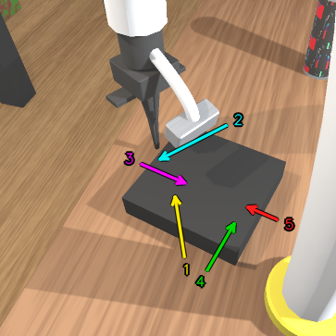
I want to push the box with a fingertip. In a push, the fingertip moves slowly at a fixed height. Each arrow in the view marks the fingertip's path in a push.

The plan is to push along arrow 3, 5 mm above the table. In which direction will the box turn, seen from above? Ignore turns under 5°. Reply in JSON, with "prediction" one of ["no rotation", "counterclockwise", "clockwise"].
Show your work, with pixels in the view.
The push goes from [141, 164] to [184, 182].
In the view, it goes mostly right.
The center of mass is at [206, 187]. Projected to the push's height, it's at [207, 192].
The push's line passes through the center of mass.
Pushing right, through the center of mass, slides it with almost no turn.
Answer: {"prediction": "no rotation"}
